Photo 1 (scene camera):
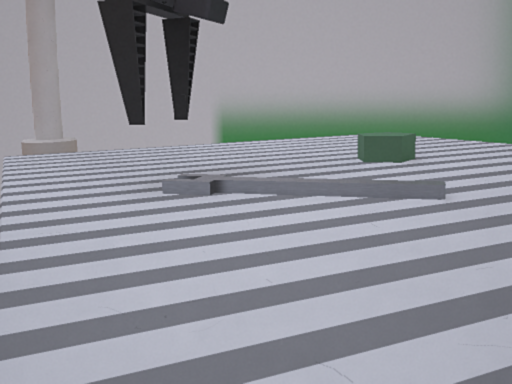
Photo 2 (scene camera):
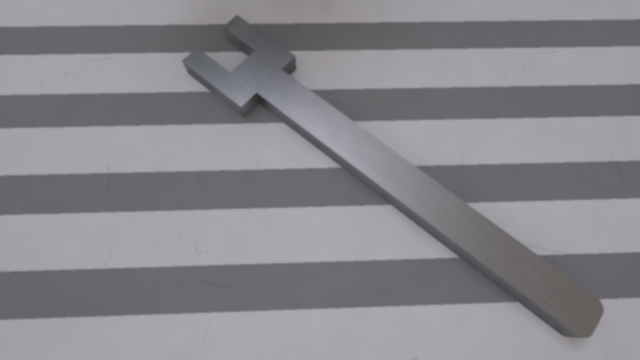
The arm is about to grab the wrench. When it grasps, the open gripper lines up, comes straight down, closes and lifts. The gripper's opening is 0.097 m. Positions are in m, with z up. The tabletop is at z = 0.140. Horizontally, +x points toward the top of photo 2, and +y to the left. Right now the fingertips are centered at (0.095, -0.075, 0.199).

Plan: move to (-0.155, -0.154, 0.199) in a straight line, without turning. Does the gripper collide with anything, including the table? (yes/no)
no
